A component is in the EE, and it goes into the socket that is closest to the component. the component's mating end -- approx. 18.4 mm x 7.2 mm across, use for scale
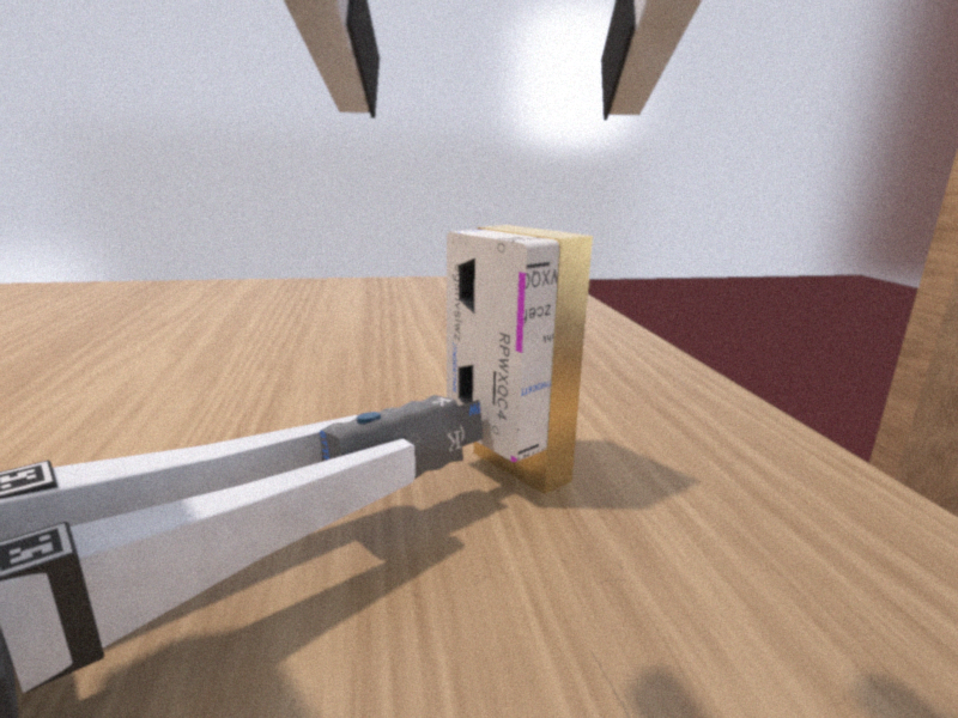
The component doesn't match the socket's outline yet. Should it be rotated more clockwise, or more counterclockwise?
It should be rotated more clockwise.
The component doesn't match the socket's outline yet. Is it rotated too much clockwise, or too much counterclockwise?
It's rotated too much counterclockwise.
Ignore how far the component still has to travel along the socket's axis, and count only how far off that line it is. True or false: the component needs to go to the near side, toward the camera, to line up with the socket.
False
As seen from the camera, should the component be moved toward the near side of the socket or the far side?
far
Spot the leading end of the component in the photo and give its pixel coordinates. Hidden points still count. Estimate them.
(476, 417)
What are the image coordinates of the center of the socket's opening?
(465, 386)
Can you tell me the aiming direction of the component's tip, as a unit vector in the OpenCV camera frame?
[0.77, -0.21, 0.61]
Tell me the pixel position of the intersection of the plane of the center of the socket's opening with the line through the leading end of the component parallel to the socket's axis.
(482, 416)
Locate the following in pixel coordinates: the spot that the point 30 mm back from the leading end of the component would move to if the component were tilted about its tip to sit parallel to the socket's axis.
(421, 436)
